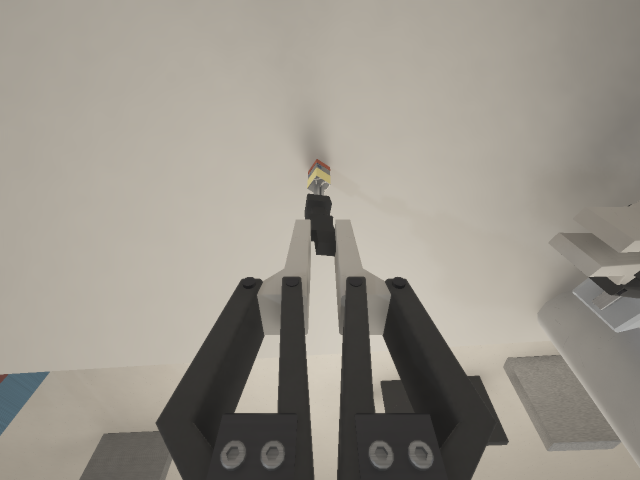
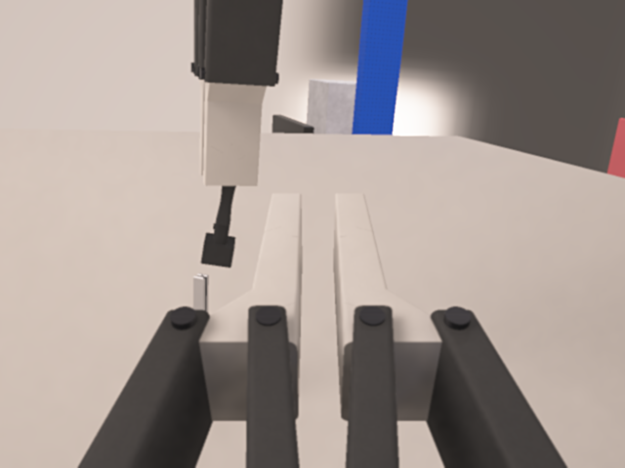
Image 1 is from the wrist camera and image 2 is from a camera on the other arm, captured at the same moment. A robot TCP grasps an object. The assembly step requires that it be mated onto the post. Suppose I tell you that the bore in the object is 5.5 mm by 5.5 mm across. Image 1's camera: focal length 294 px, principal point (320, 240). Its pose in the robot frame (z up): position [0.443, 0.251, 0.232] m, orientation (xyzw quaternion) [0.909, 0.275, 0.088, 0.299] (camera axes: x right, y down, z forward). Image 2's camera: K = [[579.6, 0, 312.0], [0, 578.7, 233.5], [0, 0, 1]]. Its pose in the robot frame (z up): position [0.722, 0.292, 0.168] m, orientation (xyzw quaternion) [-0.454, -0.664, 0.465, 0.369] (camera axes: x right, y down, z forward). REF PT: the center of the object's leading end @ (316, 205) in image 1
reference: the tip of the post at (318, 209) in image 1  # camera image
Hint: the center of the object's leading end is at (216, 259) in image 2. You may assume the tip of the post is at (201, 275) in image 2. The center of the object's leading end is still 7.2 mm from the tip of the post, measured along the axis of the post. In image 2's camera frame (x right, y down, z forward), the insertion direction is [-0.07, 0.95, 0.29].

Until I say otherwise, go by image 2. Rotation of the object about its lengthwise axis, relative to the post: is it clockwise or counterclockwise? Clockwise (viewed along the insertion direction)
counterclockwise
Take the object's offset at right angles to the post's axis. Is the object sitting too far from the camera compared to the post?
Yes
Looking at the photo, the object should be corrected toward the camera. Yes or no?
Yes
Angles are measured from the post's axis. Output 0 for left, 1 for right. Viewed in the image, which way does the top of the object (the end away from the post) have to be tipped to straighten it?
0
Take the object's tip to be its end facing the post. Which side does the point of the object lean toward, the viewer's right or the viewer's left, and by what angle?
The viewer's left, 7.1°
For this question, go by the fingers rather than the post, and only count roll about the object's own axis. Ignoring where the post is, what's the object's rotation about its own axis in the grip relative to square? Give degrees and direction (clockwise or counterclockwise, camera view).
9.2° clockwise
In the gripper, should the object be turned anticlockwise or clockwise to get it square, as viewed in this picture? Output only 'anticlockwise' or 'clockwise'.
anticlockwise
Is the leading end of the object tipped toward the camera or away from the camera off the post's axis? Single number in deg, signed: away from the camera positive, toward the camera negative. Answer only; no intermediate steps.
5.2
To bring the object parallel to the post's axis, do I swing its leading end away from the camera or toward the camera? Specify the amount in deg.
toward, 5.2 degrees
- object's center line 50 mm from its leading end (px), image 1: (326, 247)
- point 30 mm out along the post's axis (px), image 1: (317, 236)
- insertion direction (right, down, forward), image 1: [0.00, -0.59, 0.81]
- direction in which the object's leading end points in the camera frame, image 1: [-0.10, -0.49, 0.86]
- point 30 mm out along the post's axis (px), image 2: (201, 213)
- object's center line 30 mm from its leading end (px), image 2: (226, 200)
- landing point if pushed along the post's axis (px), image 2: (216, 274)
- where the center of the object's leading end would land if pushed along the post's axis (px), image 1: (317, 199)
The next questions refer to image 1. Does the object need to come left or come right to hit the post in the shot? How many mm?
Right, 1 mm
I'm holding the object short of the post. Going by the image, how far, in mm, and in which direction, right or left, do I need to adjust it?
1 mm, right
